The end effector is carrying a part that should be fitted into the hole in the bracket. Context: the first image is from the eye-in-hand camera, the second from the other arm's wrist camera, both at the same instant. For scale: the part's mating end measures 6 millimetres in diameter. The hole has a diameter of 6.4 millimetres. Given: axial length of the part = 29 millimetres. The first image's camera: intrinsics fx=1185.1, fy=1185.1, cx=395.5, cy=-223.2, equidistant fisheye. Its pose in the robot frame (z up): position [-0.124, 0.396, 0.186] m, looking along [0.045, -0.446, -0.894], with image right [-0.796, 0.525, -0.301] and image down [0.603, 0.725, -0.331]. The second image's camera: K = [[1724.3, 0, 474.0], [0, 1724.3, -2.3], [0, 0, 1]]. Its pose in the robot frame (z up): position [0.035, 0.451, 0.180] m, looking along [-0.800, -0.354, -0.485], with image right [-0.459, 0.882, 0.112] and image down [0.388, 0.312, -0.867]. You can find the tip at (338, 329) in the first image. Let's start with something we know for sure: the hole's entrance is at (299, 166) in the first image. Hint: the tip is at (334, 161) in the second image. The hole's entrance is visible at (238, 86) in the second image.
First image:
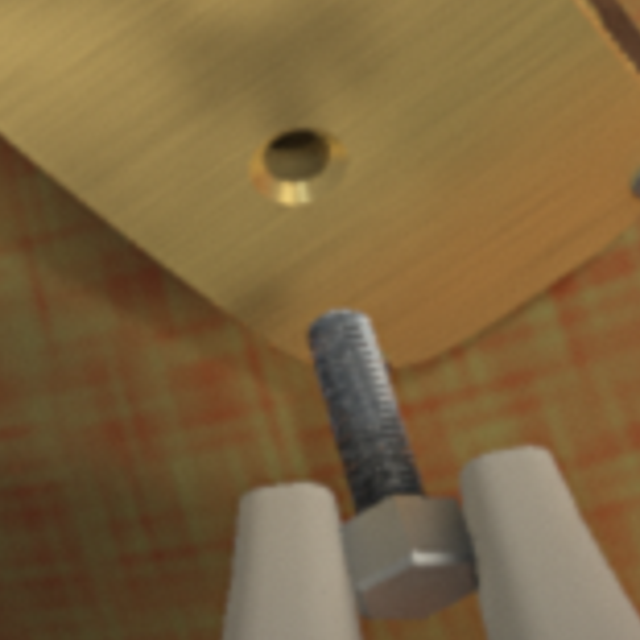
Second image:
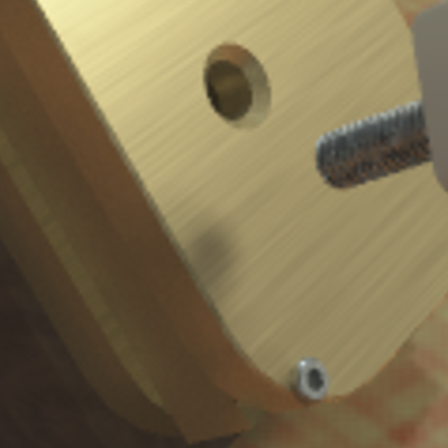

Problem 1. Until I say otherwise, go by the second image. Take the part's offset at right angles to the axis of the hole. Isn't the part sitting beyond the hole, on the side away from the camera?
No
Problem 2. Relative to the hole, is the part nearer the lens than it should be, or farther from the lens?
Nearer
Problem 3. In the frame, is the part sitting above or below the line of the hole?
Below
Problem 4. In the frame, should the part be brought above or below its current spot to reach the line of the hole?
Above
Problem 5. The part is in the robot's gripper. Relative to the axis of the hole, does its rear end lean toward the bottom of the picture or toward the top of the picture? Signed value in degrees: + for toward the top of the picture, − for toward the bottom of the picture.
0
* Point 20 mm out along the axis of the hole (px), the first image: (338, 322)
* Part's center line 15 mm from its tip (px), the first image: (376, 457)
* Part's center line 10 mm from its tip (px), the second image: (411, 135)
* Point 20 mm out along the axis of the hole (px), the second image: (379, 29)
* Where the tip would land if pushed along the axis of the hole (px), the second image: (254, 189)
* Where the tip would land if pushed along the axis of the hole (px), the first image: (317, 246)
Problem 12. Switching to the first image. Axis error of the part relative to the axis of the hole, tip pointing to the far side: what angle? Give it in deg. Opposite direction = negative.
0
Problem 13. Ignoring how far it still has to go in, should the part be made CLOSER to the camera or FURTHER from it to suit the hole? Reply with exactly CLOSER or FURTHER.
CLOSER
